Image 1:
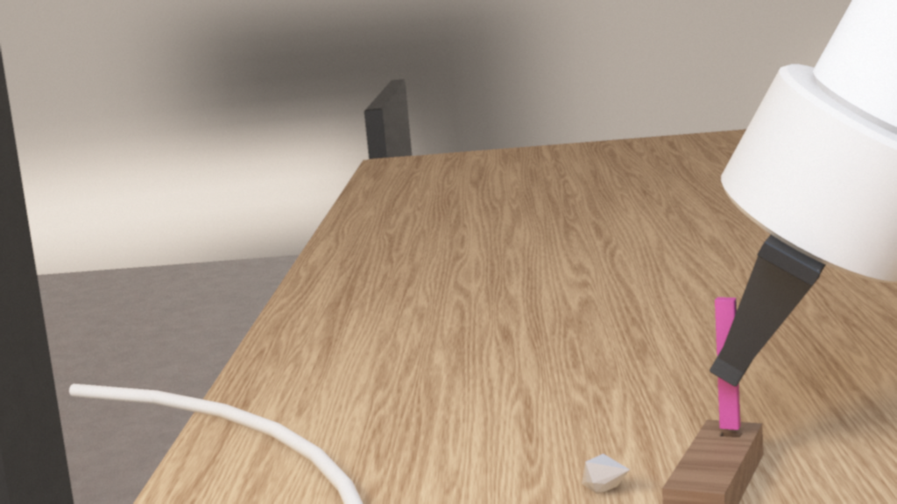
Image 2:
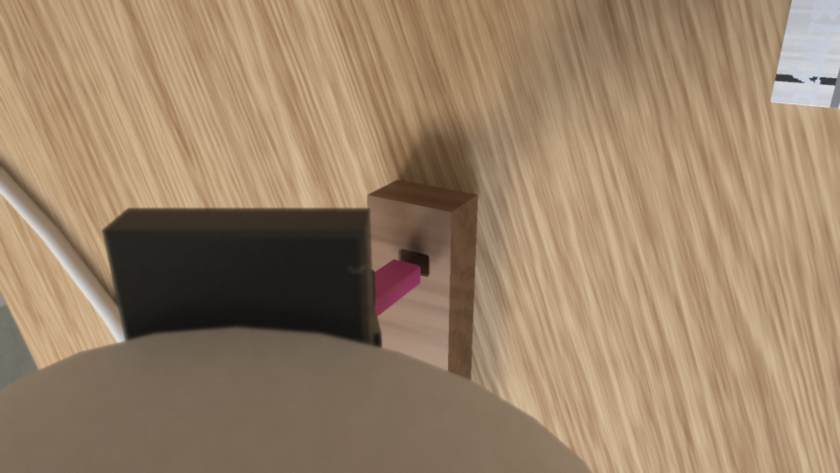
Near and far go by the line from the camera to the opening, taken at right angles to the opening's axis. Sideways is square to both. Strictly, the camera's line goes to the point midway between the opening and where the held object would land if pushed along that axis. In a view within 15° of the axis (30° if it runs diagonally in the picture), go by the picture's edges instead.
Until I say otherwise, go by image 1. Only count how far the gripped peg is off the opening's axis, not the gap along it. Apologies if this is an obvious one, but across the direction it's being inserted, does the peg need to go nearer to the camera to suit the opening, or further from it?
further
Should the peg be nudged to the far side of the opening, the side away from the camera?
Yes
